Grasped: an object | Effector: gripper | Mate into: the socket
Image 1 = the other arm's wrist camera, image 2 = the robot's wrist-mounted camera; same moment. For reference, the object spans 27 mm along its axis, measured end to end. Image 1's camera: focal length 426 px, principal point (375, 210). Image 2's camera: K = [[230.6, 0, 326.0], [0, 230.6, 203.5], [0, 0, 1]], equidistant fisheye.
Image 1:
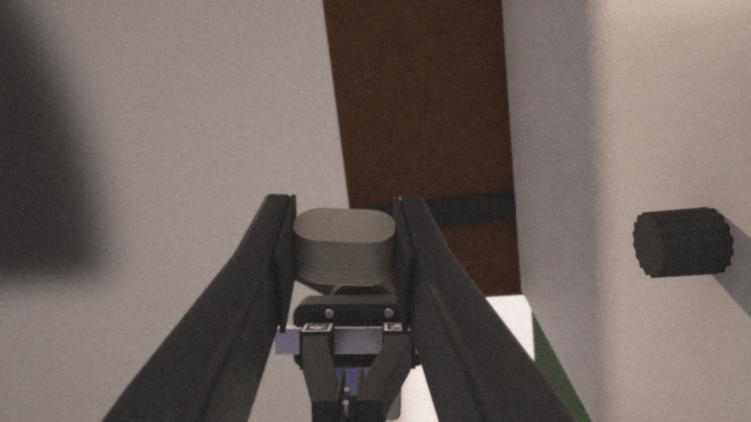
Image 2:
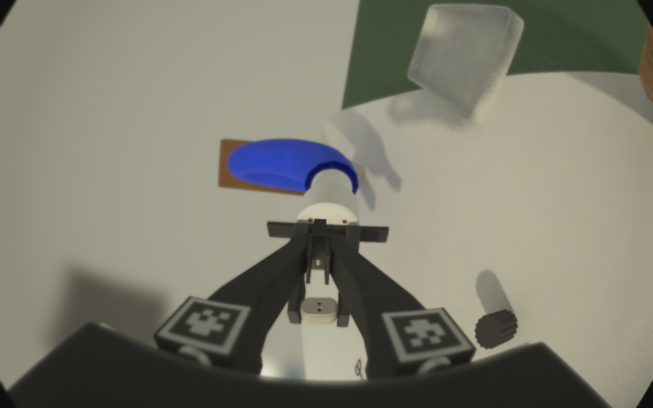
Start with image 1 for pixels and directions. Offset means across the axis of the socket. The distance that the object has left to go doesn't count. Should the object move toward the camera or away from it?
away
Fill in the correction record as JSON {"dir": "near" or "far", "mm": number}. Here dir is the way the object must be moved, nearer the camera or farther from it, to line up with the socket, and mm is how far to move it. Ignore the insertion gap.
{"dir": "far", "mm": 4.5}
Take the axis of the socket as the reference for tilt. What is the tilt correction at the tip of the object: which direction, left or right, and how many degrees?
Right, 3°
